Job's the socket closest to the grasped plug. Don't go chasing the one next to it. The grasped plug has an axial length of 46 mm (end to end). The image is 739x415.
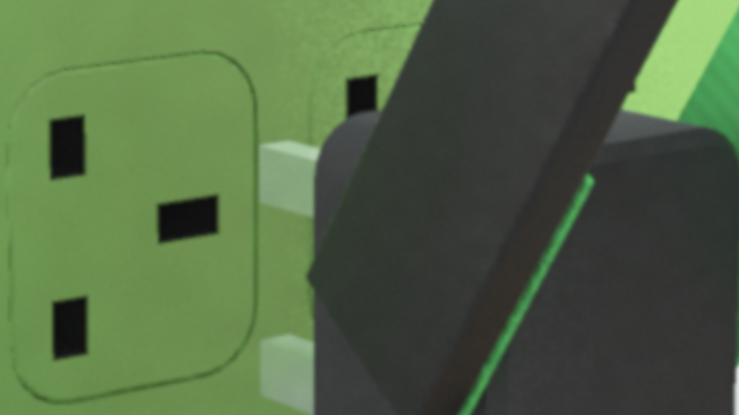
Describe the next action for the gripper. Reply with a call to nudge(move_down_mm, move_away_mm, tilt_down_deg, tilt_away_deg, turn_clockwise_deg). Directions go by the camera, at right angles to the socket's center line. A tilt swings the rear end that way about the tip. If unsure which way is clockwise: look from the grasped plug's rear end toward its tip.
nudge(4.7, -5.8, 1, -1, 0)
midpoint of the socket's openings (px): (136, 227)
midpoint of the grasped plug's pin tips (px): (339, 255)
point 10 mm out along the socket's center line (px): (182, 244)
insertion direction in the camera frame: [-0.53, -0.18, 0.83]
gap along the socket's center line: 30.8 mm
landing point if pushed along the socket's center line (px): (186, 203)
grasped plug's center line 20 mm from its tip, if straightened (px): (451, 293)
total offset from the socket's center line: 7.5 mm
